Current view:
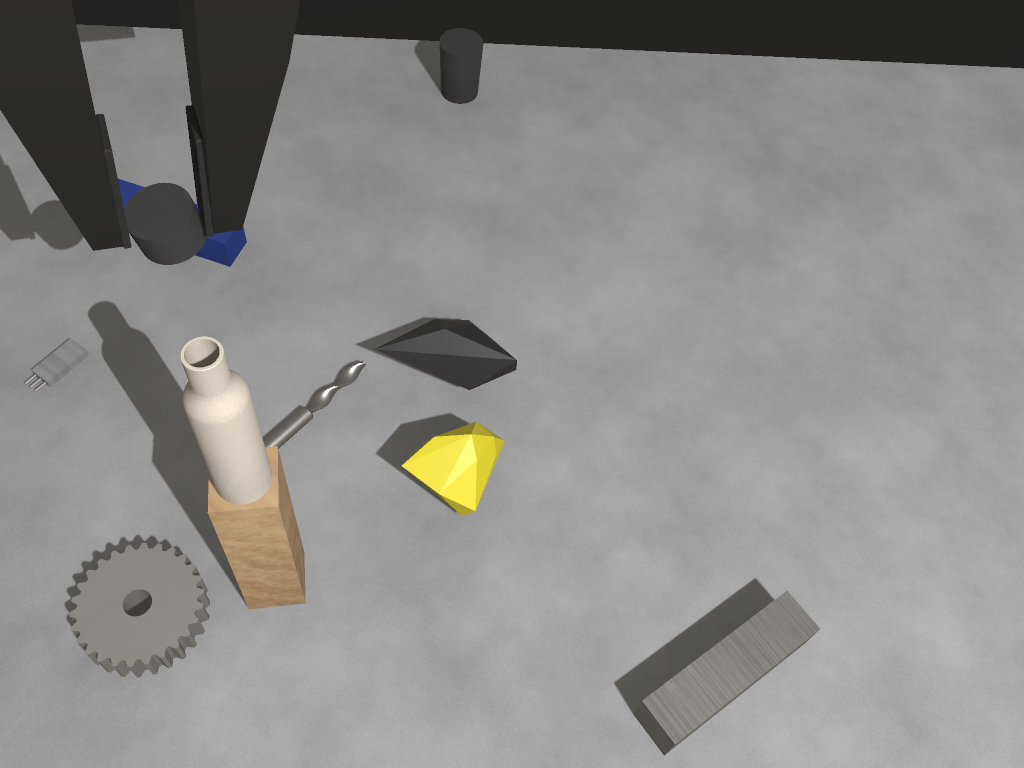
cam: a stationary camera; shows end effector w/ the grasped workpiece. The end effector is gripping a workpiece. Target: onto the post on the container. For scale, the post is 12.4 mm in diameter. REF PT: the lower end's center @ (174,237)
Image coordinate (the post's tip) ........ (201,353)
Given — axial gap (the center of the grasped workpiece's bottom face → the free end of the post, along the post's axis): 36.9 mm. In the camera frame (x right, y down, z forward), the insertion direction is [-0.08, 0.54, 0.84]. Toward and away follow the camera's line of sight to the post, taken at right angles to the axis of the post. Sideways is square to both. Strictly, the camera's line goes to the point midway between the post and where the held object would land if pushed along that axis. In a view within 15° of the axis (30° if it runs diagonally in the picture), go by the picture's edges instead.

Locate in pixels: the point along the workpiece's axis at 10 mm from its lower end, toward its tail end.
(160,214)
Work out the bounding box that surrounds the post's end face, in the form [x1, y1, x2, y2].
[179, 335, 223, 370]
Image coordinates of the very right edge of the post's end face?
(222,347)
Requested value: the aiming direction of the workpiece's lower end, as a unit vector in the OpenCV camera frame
[0.05, 0.45, 0.89]
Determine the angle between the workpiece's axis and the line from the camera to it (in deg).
40.9 deg
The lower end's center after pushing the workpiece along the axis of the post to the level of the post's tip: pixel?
(200,319)
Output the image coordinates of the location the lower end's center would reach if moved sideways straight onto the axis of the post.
(175,272)
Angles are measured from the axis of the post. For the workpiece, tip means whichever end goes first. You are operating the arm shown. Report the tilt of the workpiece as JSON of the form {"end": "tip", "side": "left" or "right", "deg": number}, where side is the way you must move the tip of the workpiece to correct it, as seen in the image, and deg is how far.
{"end": "tip", "side": "left", "deg": 9.2}
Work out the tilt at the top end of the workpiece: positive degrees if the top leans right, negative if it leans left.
-9.2°
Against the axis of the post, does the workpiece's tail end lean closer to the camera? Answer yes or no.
Yes
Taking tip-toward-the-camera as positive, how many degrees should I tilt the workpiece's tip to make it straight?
2.6 degrees
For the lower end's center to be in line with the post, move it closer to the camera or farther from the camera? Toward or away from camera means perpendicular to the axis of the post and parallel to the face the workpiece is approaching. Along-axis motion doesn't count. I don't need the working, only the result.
Closer
